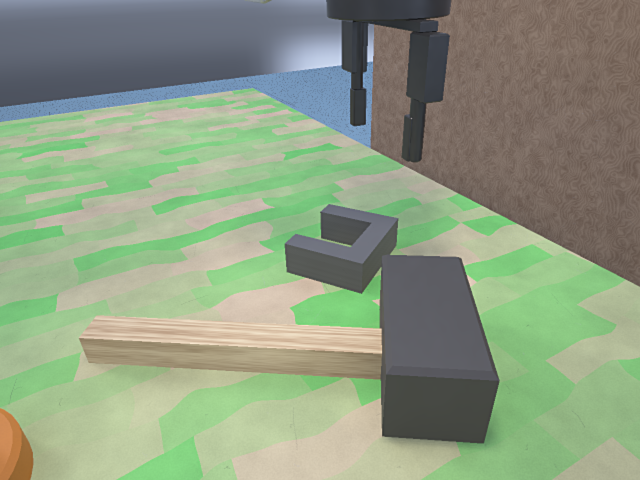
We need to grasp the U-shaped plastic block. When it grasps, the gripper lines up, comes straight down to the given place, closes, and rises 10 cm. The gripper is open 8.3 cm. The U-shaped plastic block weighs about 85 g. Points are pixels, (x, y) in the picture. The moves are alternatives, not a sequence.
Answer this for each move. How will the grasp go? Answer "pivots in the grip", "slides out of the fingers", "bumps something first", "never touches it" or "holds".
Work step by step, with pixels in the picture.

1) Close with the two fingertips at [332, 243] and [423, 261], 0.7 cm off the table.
Way in: clear.
The fingers overlap it by 2.1 cm from their tips.
Width at the pads: 1.8 cm
Once gripped, the pads press on it head-on.
Weight: about 85 g
Center of mass: [350, 246], 2.2 cm horizontally from the middle of where it's gripped
The pads can hold that.
Answer: holds

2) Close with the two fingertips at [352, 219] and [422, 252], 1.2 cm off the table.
Way in: clear.
The fingers overlap it by 1.7 cm from their tips.
They meet a corner or a slope.
That's too steep for friction to hold.
Answer: slides out of the fingers

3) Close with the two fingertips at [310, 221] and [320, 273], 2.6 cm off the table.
Way in: clear.
The fingers overlap it by 0.3 cm from their tips.
Width at the pads: 2.8 cm
Once gripped, the pads press on it head-on.
Weight: about 85 g
Center of mass: [350, 246], 3.6 cm horizontally from the middle of where it's gripped
The pads can hold that.
Answer: holds
